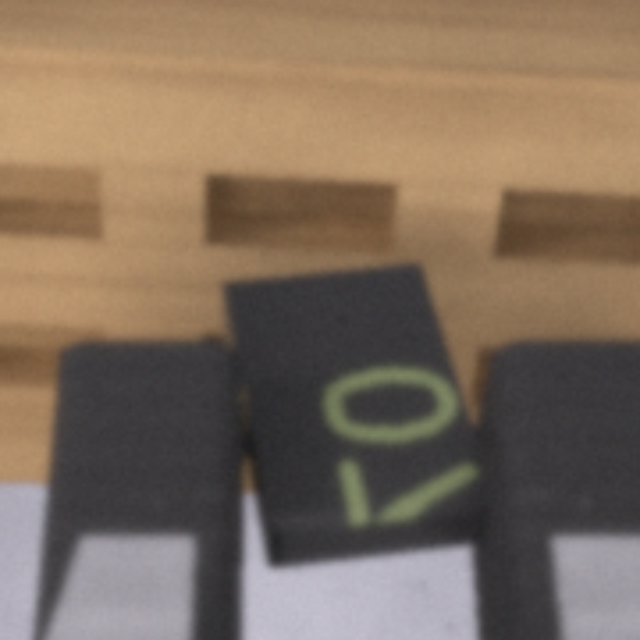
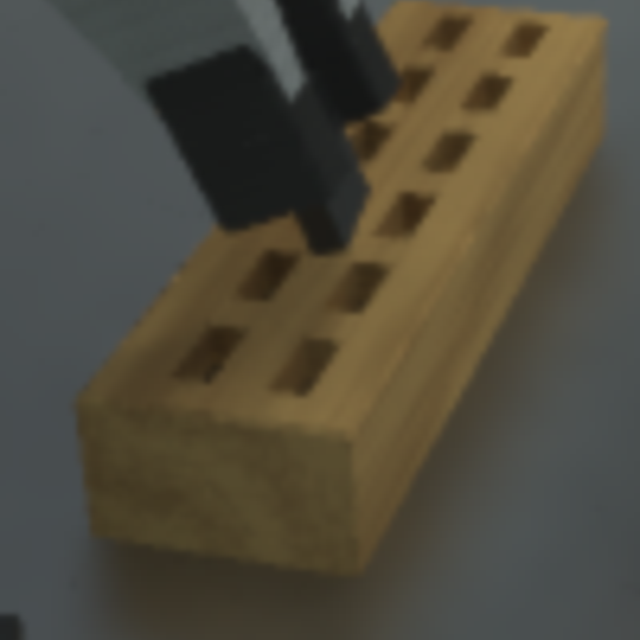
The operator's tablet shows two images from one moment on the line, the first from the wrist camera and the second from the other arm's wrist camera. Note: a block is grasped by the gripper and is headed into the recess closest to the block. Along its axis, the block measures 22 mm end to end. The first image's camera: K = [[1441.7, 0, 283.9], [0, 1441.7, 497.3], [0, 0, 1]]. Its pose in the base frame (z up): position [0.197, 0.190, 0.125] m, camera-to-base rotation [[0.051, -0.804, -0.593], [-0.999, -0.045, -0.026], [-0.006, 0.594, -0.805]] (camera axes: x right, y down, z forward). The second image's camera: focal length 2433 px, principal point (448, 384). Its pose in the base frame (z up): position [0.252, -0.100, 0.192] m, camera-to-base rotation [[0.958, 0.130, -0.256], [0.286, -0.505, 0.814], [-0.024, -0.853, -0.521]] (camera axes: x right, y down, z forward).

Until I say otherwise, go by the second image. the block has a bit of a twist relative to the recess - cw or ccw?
ccw
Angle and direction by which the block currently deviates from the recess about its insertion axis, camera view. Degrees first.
3° counterclockwise
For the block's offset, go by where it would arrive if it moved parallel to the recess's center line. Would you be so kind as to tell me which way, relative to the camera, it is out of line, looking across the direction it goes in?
Toward the camera
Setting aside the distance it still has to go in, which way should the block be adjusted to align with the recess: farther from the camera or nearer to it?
Farther
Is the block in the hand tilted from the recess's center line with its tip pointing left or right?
right
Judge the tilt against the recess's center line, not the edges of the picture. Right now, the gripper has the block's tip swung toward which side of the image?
Right
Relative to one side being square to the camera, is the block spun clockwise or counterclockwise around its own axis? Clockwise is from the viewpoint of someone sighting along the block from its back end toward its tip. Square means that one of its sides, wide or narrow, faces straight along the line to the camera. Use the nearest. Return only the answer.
clockwise
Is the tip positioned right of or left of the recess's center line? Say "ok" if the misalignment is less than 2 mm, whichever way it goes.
ok
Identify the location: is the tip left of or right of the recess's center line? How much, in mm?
left, 2 mm
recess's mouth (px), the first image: (300, 214)
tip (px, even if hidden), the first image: (318, 291)
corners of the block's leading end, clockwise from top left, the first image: (231, 280), (406, 263), (402, 302), (231, 319)
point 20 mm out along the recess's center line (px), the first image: (301, 346)
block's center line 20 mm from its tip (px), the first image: (374, 510)
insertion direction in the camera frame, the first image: [0.01, -0.59, 0.80]
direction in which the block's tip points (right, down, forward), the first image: [-0.16, -0.78, 0.60]
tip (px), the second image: (344, 227)
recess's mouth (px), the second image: (357, 287)
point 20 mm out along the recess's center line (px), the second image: (351, 160)
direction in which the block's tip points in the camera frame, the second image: [0.32, 0.75, 0.57]
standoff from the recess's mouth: 10 mm
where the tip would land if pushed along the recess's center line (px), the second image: (347, 290)
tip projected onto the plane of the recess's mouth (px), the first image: (316, 228)
